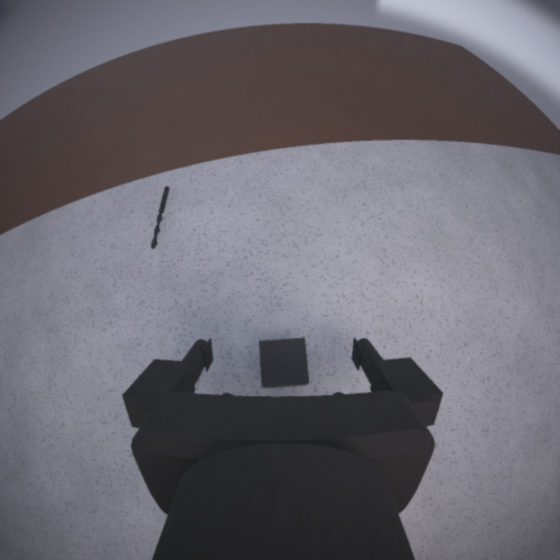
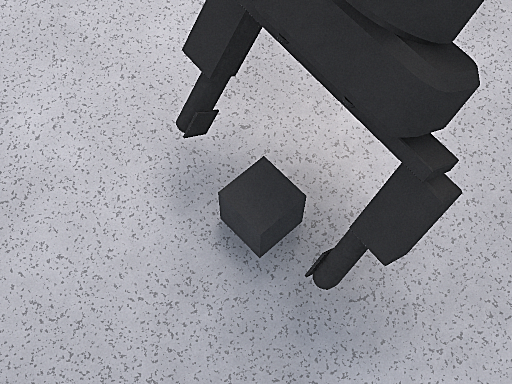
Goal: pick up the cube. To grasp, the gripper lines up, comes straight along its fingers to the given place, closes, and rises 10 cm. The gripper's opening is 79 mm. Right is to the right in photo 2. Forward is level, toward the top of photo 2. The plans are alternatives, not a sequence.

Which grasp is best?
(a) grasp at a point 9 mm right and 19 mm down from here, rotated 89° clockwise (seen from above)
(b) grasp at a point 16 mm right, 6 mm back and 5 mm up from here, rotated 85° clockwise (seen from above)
(a)

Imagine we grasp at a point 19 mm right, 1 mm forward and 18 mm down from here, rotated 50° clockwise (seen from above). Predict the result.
It slips out as the fingers close.

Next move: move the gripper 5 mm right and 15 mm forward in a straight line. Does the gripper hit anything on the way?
No
